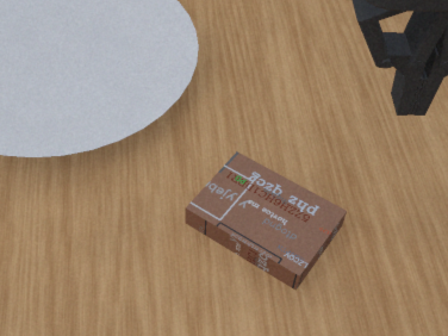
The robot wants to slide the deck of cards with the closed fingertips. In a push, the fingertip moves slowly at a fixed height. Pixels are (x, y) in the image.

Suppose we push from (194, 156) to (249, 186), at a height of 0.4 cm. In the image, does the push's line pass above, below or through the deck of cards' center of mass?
Above it

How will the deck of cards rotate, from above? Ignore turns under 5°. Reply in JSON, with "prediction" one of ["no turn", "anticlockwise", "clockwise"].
{"prediction": "clockwise"}
